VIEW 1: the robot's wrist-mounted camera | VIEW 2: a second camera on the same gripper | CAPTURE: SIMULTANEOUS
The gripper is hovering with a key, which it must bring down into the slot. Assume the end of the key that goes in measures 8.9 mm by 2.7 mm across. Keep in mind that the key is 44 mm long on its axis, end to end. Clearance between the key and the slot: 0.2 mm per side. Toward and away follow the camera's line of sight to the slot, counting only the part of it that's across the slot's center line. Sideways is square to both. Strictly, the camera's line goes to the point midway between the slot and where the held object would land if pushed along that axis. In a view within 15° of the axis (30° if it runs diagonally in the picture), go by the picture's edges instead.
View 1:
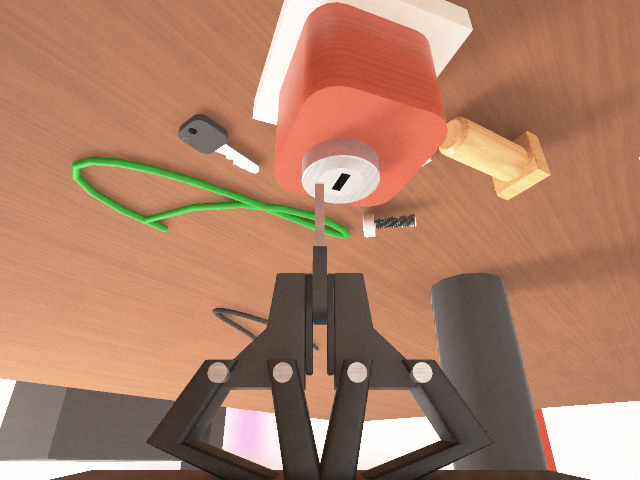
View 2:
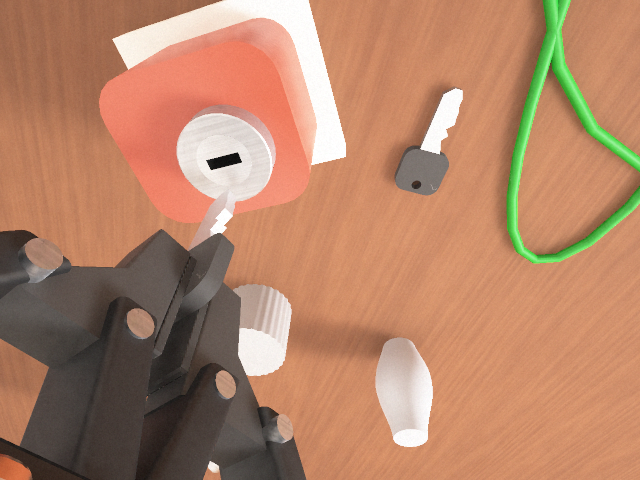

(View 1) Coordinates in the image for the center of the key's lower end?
(319, 185)
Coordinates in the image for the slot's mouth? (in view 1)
(340, 182)
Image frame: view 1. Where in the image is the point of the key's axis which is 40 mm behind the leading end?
(320, 305)
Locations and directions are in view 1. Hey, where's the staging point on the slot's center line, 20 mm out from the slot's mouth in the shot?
(342, 234)
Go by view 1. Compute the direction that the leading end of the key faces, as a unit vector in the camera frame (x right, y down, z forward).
[0.00, -0.87, 0.49]
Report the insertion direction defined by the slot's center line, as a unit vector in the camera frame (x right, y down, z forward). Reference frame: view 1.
[0.00, -0.87, 0.49]
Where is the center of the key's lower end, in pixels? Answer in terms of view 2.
(228, 195)
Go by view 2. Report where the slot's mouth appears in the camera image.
(224, 161)
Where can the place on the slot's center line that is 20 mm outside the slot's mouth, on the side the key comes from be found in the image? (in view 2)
(203, 199)
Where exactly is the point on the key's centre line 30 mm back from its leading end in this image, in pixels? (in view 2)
(195, 265)
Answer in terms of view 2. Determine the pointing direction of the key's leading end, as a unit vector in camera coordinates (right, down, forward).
[0.05, -0.59, 0.80]
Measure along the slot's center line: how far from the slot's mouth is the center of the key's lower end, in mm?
4.1 mm
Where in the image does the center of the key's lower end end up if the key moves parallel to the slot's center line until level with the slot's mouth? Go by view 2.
(231, 187)
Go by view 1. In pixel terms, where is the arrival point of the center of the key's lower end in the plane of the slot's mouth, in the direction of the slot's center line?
(319, 174)
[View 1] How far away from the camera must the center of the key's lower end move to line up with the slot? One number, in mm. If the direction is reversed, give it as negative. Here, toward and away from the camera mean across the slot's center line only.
+4.2
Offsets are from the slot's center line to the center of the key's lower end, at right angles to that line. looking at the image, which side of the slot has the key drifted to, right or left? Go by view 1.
left
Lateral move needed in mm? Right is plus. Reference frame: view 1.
6.9 mm
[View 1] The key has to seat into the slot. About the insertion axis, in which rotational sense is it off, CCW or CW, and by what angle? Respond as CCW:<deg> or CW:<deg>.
CCW:21
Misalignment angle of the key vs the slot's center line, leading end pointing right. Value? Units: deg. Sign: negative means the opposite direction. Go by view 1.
0
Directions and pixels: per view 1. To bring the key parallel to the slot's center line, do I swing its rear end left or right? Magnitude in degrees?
0°
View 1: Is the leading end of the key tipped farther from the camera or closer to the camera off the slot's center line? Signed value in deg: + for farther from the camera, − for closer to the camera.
0
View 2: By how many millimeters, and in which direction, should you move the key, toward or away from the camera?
6.4 mm toward the camera
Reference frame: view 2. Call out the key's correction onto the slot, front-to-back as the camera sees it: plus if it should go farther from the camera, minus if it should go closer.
-6.4 mm
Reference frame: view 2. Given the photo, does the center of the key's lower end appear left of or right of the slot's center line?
Right
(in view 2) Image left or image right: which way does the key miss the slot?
Image right
